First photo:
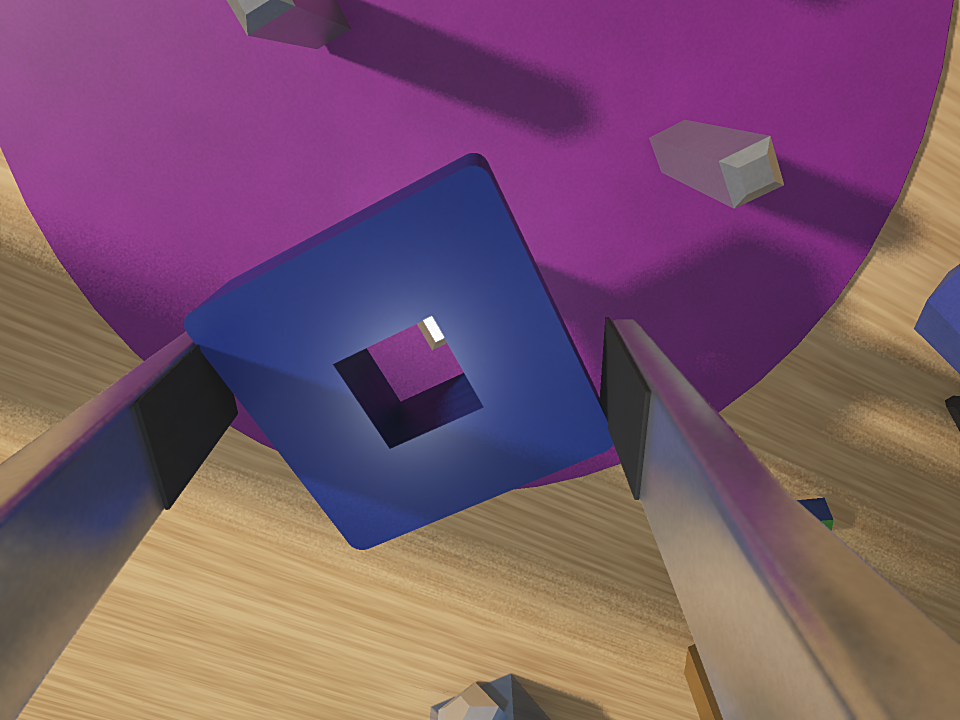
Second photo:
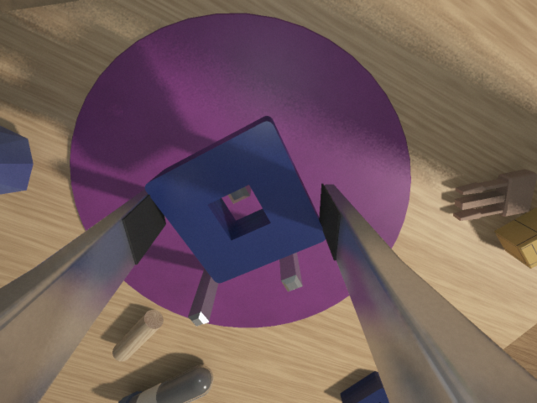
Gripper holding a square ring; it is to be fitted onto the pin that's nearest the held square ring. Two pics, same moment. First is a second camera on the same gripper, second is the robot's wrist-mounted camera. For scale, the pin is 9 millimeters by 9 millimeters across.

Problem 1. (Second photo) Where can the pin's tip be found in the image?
(236, 193)

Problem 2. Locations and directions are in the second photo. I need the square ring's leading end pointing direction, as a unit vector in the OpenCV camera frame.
[0.00, -0.42, 0.91]

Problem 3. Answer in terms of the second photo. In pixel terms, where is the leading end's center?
(243, 196)

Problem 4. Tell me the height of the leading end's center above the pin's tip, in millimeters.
6.2

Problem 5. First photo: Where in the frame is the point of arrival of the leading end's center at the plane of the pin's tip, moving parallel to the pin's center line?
(421, 331)

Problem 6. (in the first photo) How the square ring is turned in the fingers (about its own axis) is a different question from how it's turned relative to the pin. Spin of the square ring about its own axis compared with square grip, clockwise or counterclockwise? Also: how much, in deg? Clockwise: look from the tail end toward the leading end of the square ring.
25° counterclockwise

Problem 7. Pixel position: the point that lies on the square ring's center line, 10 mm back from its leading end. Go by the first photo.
(413, 369)

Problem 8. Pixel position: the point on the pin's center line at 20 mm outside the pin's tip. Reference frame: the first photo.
(434, 372)

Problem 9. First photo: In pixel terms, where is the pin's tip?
(441, 325)

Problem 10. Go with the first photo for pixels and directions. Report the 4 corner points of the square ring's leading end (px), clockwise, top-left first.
(218, 285), (480, 146), (600, 398), (370, 497)

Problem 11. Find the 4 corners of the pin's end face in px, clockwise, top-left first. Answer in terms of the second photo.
(228, 191), (238, 186), (243, 196), (234, 200)

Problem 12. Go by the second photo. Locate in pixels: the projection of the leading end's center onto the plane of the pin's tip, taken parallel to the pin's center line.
(244, 191)

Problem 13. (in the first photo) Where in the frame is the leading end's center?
(418, 344)

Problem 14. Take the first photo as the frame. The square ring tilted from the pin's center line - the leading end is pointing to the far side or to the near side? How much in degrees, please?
0°

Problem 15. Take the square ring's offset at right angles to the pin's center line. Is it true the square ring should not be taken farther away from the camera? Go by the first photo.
Yes

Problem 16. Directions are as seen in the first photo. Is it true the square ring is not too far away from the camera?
No

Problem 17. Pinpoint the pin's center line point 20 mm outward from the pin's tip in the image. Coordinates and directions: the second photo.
(230, 214)

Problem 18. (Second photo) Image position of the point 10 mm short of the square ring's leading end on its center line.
(241, 207)
